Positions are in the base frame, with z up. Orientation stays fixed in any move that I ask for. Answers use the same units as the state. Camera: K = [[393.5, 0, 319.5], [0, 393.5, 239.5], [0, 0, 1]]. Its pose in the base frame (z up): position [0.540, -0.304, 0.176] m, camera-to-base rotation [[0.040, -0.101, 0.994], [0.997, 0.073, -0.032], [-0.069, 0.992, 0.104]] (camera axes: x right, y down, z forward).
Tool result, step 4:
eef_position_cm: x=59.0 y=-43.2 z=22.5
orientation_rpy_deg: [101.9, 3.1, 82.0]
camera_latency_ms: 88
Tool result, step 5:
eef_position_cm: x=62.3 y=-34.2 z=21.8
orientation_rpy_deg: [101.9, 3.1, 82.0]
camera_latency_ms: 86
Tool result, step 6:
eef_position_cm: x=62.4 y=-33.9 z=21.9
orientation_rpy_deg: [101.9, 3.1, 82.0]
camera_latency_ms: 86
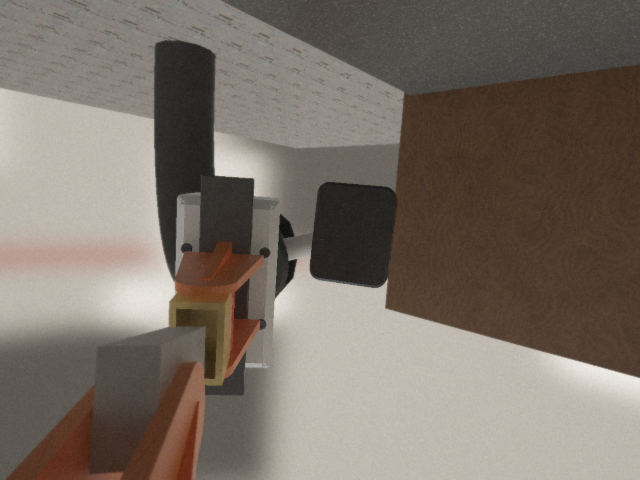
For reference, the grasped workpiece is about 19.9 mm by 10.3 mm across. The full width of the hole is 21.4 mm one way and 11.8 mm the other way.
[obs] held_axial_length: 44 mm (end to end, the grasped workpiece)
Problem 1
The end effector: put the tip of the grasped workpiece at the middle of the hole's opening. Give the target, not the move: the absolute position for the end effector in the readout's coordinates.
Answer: x=63.2 y=-33.9 z=21.7
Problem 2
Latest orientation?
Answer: [101.9, 3.1, 82.0]
